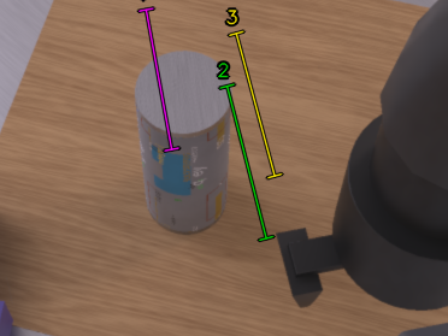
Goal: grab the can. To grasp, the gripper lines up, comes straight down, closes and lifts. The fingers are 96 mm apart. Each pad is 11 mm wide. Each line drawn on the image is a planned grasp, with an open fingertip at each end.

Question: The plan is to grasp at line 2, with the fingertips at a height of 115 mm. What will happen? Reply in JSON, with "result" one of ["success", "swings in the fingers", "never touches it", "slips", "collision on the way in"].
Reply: {"result": "collision on the way in"}
